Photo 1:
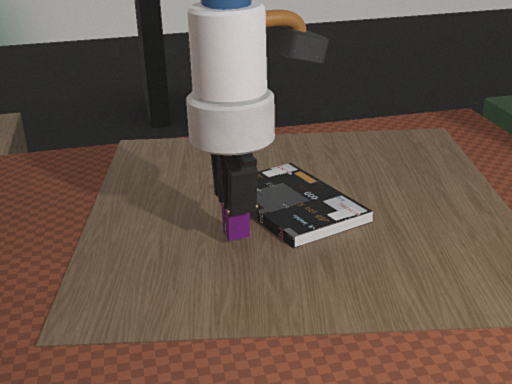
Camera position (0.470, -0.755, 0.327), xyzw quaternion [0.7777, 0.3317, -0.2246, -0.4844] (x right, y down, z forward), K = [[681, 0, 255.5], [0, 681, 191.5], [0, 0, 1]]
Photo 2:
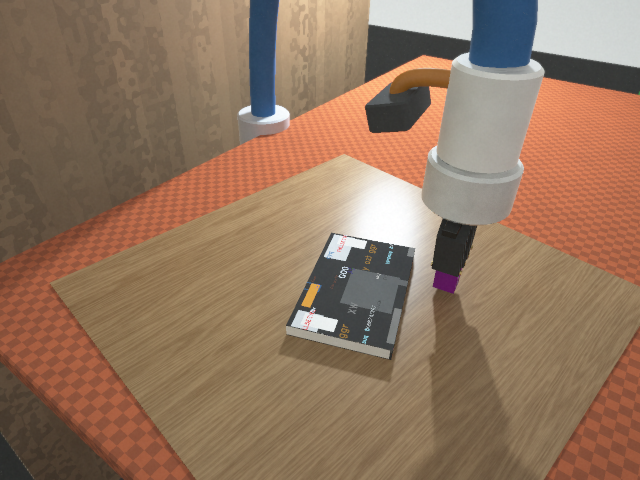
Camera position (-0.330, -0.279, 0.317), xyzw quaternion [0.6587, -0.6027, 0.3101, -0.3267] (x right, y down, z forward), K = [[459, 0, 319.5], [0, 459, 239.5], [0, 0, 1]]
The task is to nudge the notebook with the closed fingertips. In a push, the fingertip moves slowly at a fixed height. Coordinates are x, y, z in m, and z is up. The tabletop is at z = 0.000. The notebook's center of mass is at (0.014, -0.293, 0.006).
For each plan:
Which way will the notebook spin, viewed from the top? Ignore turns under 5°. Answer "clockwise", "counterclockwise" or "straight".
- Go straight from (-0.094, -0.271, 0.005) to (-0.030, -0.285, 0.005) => straight
